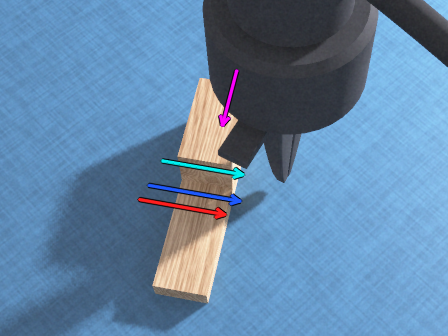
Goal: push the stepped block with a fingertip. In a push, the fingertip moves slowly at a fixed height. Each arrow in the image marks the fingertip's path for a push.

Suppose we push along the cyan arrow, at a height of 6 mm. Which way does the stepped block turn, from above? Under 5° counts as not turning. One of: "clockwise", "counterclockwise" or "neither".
clockwise
